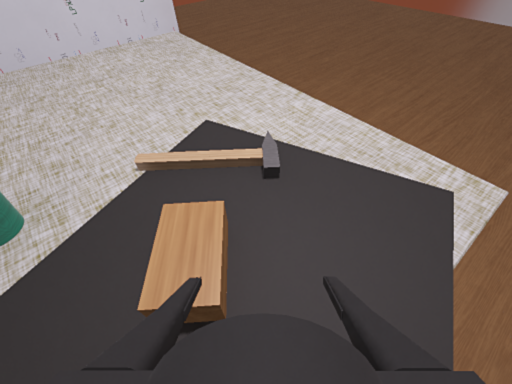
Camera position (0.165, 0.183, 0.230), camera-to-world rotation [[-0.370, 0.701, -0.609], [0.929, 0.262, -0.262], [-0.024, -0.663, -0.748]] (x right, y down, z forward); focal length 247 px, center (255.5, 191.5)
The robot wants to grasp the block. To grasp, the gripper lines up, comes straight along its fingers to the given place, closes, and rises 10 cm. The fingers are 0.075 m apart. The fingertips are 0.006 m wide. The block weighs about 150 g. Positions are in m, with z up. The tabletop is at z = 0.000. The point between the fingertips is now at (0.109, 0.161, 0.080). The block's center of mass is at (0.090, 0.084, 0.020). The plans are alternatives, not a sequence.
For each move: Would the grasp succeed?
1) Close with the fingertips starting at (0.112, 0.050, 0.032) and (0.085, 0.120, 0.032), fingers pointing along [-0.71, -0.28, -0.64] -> Yes.
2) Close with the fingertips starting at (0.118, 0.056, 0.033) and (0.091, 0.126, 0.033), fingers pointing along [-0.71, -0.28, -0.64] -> Yes.
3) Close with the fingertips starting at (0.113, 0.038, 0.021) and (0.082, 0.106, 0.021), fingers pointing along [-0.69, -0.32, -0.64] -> No.
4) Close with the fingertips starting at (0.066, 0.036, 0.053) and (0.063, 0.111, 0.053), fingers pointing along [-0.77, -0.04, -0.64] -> No.
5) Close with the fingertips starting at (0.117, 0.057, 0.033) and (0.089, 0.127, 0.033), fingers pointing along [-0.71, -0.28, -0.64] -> Yes.
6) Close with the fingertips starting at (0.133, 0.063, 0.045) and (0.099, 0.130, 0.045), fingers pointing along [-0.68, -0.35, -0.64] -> No.
